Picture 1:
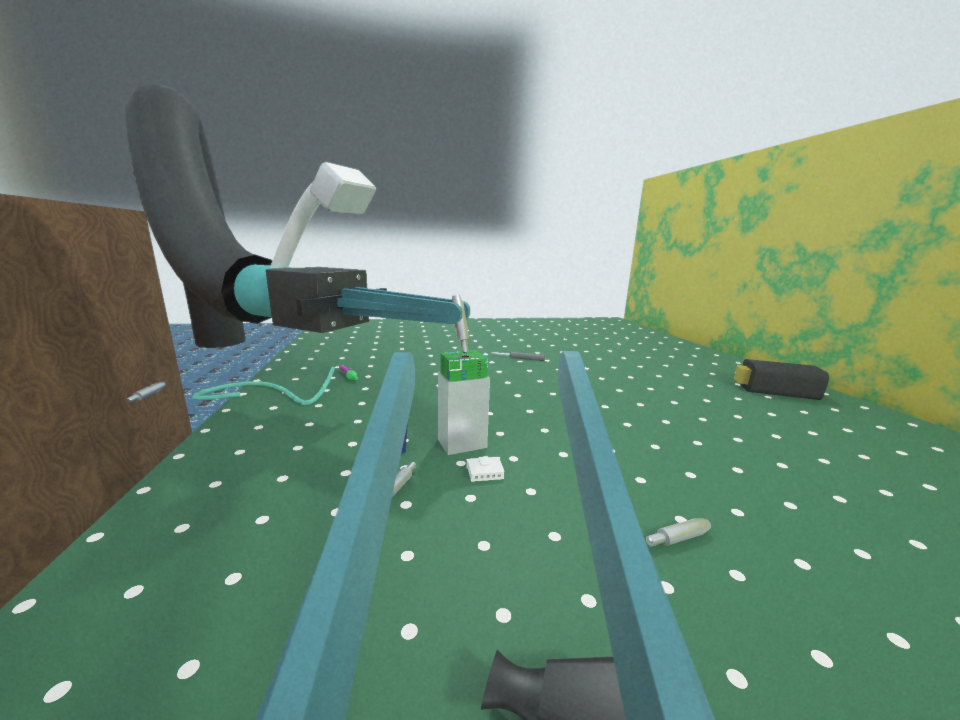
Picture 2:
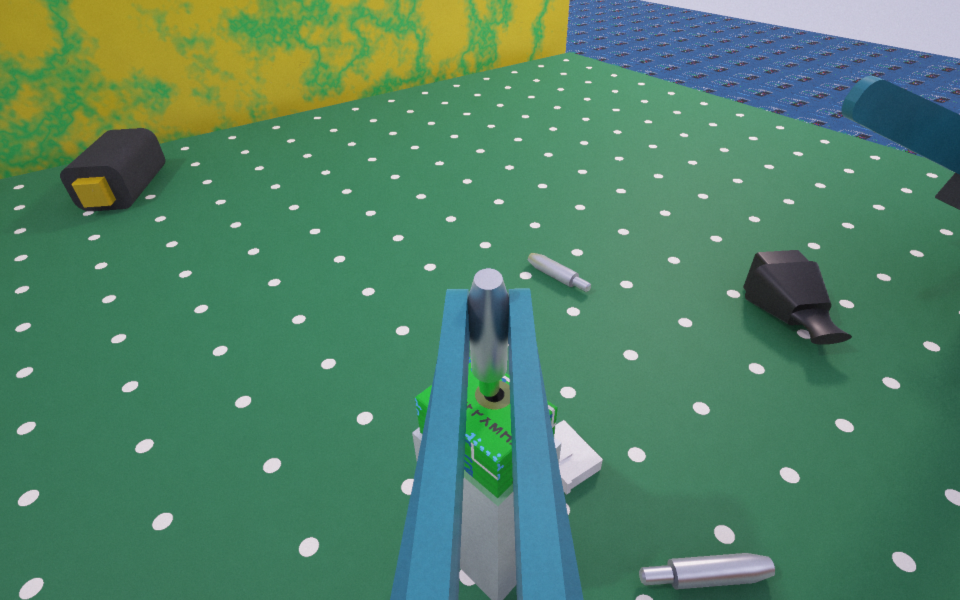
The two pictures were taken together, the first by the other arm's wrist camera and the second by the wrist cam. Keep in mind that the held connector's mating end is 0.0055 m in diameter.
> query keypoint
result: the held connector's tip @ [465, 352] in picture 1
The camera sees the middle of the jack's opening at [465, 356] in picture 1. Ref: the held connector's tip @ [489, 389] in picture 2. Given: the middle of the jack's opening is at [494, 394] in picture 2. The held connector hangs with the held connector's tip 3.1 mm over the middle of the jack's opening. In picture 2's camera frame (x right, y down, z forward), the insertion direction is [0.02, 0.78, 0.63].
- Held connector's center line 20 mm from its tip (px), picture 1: [461, 327]
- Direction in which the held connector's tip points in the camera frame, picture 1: [0.15, 0.97, 0.22]
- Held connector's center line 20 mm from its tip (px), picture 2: [488, 347]
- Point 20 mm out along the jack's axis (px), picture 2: [494, 342]
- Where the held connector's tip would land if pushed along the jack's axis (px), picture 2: [489, 396]
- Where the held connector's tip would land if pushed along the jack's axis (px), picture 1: [465, 356]
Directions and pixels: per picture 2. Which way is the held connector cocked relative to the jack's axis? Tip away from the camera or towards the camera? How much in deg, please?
11° away
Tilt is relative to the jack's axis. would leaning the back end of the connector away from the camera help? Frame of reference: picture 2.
yes
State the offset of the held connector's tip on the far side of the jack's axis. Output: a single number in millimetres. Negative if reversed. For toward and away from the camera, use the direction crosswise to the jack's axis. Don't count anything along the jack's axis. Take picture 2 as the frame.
-0.9
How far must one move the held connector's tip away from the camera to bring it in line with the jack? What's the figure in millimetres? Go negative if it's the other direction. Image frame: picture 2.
0.9
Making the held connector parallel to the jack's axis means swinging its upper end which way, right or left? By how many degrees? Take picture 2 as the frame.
0°
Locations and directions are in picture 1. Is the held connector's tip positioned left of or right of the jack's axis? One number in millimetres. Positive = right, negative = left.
-0.2
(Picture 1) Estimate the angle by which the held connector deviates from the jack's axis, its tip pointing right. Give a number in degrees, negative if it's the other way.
10
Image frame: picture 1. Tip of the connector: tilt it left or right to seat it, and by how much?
Left by 10°
